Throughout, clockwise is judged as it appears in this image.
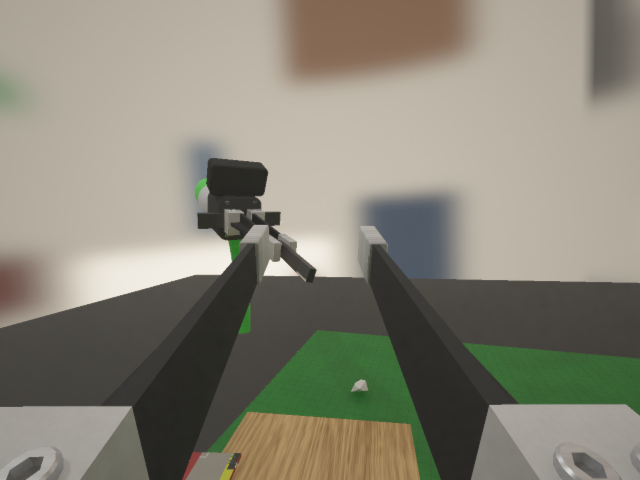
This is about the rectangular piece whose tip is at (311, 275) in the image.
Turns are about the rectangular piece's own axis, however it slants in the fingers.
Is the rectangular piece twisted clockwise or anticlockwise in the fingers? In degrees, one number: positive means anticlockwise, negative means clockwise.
-15.1
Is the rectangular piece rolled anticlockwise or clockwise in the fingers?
Clockwise
